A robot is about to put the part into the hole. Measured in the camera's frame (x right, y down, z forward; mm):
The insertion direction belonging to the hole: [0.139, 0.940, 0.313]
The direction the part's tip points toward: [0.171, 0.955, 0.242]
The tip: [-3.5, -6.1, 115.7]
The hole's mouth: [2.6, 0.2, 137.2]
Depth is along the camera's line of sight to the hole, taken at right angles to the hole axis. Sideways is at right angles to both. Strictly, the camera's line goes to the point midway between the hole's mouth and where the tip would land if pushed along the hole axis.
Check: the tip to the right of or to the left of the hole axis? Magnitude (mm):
left, 5.1 mm

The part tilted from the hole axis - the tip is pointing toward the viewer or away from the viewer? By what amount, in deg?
toward, 4 degrees

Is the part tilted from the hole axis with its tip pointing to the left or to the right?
right

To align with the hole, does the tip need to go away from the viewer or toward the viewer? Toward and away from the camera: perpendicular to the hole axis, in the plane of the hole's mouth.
away
